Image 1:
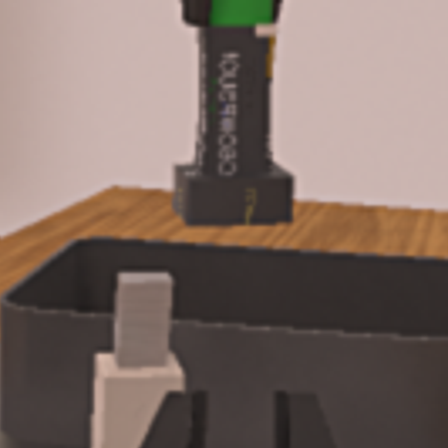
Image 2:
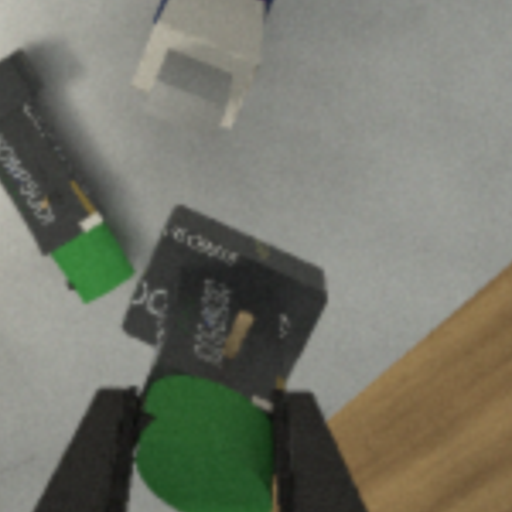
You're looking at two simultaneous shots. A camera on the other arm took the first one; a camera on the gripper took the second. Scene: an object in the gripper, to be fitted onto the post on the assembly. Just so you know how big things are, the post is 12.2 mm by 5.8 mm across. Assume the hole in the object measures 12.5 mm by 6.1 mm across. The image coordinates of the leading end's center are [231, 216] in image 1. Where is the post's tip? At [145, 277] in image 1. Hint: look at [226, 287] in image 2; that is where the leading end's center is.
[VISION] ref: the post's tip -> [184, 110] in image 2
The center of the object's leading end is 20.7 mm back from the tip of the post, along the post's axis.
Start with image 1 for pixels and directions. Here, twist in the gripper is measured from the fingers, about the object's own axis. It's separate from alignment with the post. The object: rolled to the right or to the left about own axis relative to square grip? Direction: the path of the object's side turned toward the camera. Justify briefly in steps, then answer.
Across its leading end, its midline runs from [179, 218] to [282, 214]
Square in the fingers, that would run from [189, 223] to [271, 209]
So it's rolled about 25° to the left
Final answer: Left

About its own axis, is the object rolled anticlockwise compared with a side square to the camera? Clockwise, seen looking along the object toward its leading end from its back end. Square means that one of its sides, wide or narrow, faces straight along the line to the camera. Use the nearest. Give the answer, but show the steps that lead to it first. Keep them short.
Across its leading end, its midline runs from [179, 218] to [282, 214]
Square to the camera, that would run from [178, 215] to [284, 218]
So it's rolled about 15° anticlockwise
Final answer: Yes

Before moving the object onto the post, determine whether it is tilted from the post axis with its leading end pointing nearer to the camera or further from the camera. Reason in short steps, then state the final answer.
If it were straight, the object would be seen about 72° from end-on
It's seen about 76° from end-on
Its back end leans 76 - 72 = 4° further from the camera, so its leading end points nearer to the camera
Final answer: Nearer

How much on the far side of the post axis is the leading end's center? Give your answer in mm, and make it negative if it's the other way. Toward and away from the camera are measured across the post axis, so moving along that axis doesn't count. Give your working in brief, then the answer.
Image 1: leading end at [231, 216], post at [145, 277]
Image 2: leading end at [226, 287], post at [184, 110]
Let g be the gap along the axis, d the offset away from image 1's camera, and s the offset to the right in image 1
s ≈ 18.9 mm
In image 1 it looks 14.8 mm out along the axis: 0.93 g + 0.36 d - 0.01 s = 14.8
In image 2 it looks 23.2 mm out along the axis: 0.28 g - 0.89 d + 0.36 s = 23.2
Solving: g = 20.7 mm, d = -11.9 mm
Final answer: -11.9

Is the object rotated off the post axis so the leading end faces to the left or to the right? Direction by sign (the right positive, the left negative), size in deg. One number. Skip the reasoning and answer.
3

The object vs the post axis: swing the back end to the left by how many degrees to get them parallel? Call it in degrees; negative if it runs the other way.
-3

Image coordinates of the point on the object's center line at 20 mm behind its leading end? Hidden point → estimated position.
[234, 128]

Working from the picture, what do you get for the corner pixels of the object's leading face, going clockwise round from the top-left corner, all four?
[171, 209], [271, 205], [294, 224], [187, 228]

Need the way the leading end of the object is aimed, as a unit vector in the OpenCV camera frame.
[-0.01, 0.98, 0.18]

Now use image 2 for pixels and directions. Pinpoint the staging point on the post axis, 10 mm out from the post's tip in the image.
[179, 128]

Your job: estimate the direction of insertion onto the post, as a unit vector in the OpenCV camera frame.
[0.14, -0.29, 0.95]

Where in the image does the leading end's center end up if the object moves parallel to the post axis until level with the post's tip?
[232, 235]

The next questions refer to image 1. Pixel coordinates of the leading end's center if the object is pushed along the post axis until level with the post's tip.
[224, 302]
